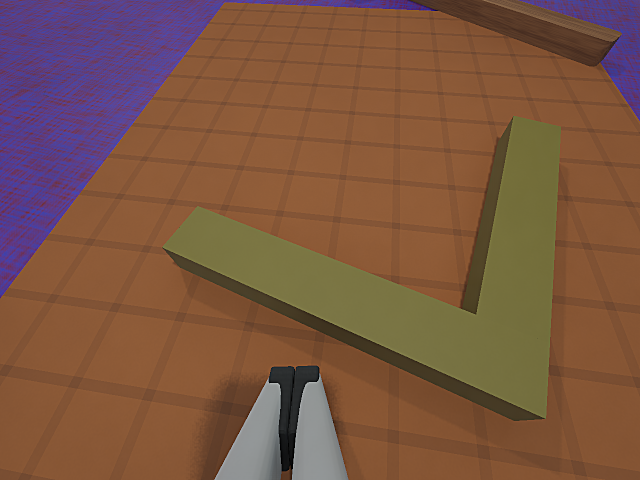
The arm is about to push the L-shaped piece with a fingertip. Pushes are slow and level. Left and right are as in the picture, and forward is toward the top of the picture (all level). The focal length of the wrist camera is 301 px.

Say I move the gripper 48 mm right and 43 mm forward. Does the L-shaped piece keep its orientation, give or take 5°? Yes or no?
Yes
